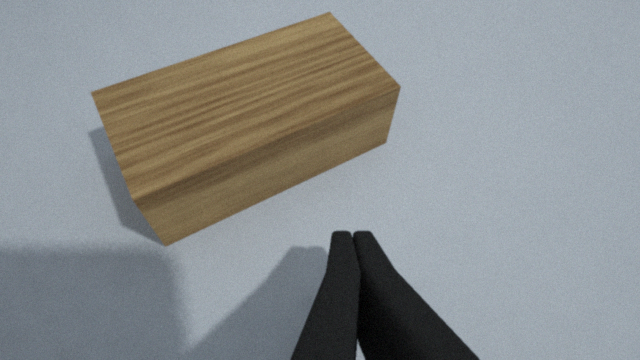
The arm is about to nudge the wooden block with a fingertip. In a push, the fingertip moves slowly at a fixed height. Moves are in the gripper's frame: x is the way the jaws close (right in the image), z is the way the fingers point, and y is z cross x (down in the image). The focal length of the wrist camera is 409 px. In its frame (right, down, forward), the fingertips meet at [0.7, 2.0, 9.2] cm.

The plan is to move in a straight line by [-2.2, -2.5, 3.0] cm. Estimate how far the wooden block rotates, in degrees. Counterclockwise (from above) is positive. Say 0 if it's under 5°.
0

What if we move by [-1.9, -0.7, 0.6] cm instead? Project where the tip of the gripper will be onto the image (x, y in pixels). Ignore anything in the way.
[266, 226]

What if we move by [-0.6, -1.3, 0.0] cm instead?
[326, 212]
